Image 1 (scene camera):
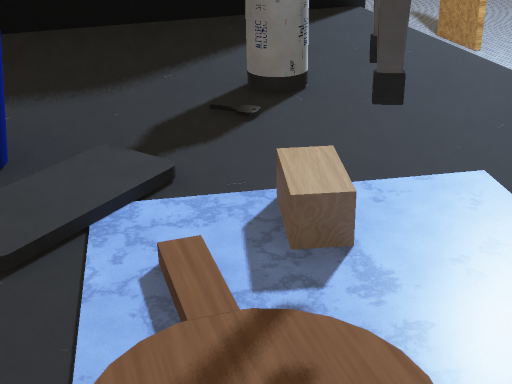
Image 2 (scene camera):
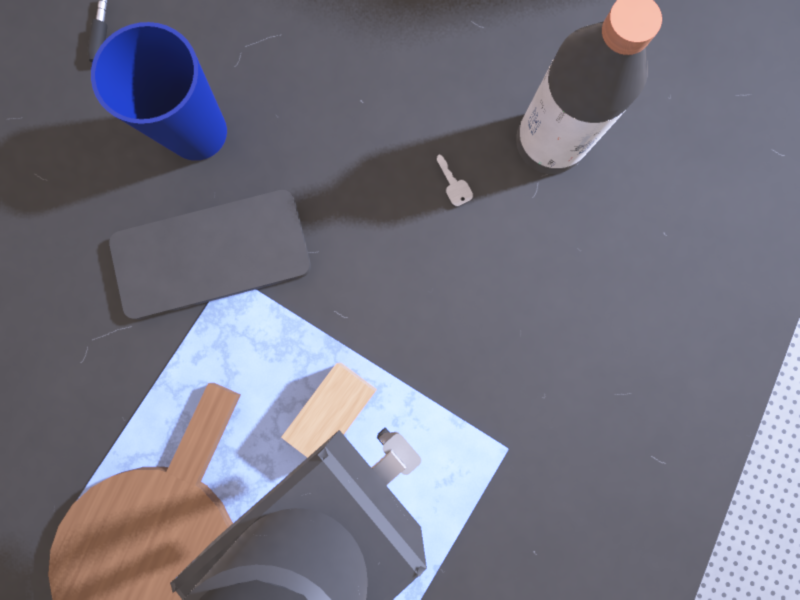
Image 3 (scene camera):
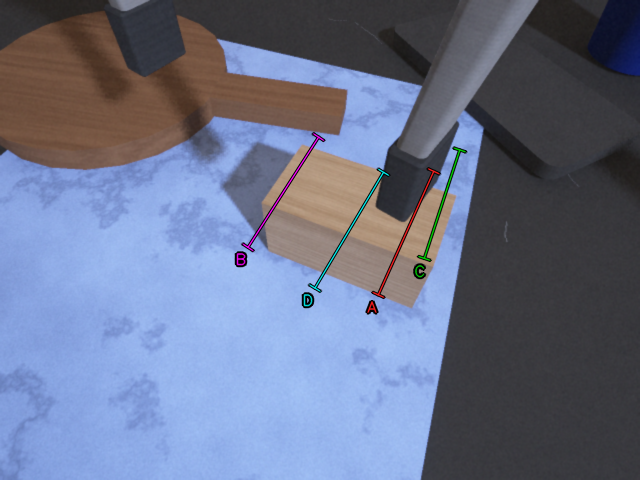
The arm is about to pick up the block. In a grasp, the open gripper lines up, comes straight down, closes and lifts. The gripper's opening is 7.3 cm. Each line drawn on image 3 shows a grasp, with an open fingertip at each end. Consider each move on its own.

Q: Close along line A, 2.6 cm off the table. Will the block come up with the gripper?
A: Yes.

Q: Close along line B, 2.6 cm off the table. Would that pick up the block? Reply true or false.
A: true

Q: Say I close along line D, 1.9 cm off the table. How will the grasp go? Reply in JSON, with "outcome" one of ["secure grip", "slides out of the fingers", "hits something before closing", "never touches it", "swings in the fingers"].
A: {"outcome": "secure grip"}
